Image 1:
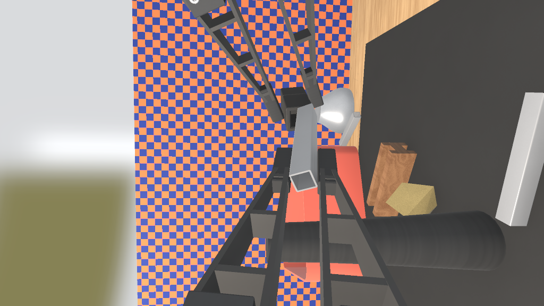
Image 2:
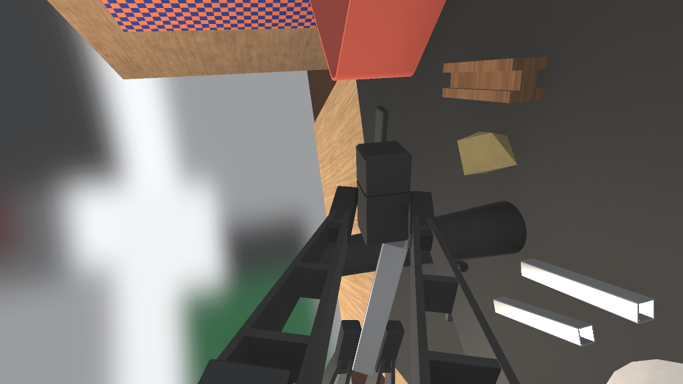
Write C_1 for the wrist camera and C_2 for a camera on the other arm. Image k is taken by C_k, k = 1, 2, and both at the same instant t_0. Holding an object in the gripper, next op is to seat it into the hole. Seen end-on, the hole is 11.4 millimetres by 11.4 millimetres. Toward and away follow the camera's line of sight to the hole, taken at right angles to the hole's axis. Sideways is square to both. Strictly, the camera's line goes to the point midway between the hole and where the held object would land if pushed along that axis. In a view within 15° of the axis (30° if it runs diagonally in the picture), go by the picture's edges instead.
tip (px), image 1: (307, 112)
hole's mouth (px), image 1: (299, 119)
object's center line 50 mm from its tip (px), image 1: (304, 155)
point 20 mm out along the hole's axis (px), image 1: (305, 133)
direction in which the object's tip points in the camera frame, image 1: [0.13, -0.55, 0.83]
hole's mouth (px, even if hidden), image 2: (381, 232)
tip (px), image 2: (396, 240)
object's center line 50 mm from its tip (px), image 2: (371, 333)
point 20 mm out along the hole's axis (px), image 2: (381, 271)
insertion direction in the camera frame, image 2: [-0.04, -0.91, -0.42]
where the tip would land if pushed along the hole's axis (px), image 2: (396, 237)
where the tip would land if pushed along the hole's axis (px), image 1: (306, 111)
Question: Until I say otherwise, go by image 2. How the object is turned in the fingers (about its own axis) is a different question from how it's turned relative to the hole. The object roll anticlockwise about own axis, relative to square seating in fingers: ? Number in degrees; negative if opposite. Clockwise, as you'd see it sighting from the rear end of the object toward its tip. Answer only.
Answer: 21
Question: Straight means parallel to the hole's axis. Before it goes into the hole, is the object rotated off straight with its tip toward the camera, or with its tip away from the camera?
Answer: It's rotated with its tip away from the camera.
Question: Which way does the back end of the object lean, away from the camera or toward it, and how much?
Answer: Toward the camera, 4 degrees.
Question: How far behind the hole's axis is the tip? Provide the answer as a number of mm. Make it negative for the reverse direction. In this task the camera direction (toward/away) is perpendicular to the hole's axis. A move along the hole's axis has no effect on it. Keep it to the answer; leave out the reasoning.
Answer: -3
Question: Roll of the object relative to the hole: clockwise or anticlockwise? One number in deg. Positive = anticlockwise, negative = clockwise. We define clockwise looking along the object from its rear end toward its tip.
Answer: 21
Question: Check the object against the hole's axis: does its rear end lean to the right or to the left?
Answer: left
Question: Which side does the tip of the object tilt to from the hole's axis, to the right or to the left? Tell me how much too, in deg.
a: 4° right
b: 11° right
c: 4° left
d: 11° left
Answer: b
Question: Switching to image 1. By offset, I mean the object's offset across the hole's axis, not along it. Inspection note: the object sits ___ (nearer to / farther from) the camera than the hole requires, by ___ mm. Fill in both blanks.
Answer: Nearer to, 3 mm
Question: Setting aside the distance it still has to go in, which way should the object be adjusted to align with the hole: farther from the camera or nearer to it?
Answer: Farther
